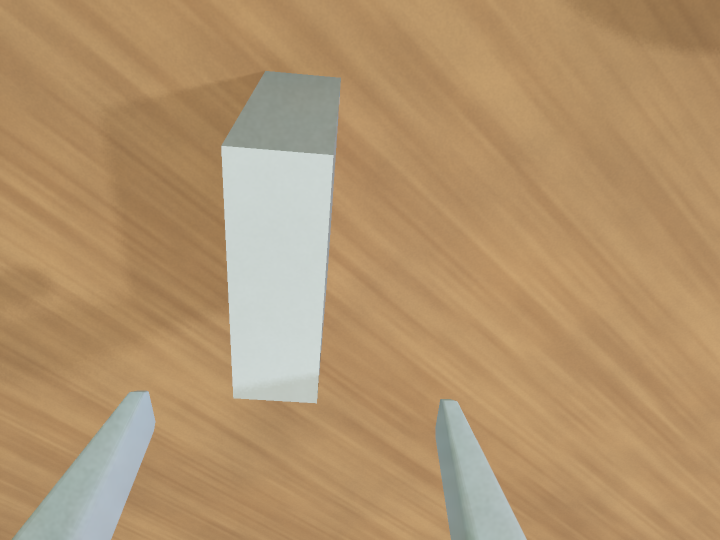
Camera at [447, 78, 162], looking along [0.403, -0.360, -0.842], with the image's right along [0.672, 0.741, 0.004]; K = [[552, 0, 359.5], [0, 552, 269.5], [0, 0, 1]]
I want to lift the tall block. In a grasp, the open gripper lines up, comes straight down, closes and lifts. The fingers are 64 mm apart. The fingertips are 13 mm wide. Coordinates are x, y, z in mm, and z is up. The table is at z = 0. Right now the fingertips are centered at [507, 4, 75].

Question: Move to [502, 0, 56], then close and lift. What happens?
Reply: It's held firmly, and lifts cleanly.

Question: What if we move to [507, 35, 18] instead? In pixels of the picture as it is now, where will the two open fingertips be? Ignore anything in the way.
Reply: [277, 209] and [497, 217]

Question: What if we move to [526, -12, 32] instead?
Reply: [211, 362] and [415, 368]

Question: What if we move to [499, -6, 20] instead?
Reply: [164, 274] and [372, 281]

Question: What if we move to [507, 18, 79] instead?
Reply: [184, 391] and [489, 399]

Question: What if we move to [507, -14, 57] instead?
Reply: [129, 391] and [373, 398]

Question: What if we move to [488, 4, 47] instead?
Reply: [125, 284] and [378, 292]

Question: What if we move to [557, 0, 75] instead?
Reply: [299, 513] and [541, 518]

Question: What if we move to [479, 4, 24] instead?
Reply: [126, 219] and [354, 227]
